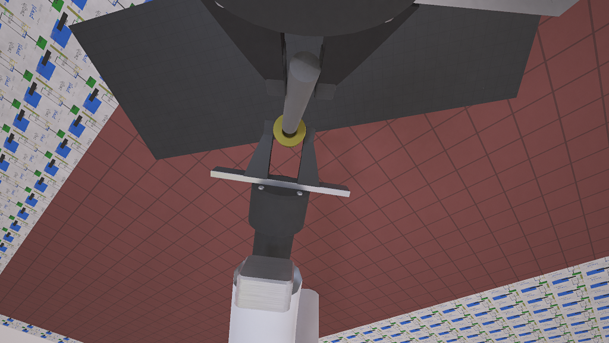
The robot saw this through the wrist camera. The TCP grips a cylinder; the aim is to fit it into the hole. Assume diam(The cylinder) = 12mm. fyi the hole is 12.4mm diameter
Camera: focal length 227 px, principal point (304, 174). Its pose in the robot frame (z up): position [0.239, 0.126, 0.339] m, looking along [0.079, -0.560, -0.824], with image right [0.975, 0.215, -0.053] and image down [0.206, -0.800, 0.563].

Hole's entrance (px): (289, 129)
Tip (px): (289, 126)
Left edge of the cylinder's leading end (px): (281, 125)
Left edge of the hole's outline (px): (281, 129)
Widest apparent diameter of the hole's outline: 16 px
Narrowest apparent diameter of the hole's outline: 15 px
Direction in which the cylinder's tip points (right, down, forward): [-0.13, 0.04, 0.99]
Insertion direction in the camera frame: [-0.06, -0.09, 0.99]
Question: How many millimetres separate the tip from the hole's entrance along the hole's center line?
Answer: Can't tell exactly from nearly end-on: probably 5 to 25 mm. A look from the side would settle it.
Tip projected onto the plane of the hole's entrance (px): (289, 127)
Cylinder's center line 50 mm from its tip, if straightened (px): (289, 115)
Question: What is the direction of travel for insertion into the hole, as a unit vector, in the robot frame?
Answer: [0.00, -0.50, -0.87]
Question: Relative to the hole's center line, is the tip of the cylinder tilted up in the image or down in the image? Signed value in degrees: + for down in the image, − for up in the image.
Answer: 8
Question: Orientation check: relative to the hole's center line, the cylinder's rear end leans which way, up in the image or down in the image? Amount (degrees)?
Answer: Up, 8°
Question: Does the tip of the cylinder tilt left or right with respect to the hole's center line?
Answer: Left
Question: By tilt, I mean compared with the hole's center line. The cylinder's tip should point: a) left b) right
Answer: b
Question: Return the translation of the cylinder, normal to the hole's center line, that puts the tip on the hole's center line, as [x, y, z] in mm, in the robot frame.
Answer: [0.2, -1.6, 0.9]
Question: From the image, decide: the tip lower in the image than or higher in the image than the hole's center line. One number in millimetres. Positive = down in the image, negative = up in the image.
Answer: -2
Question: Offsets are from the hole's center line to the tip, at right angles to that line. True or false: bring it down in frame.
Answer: True
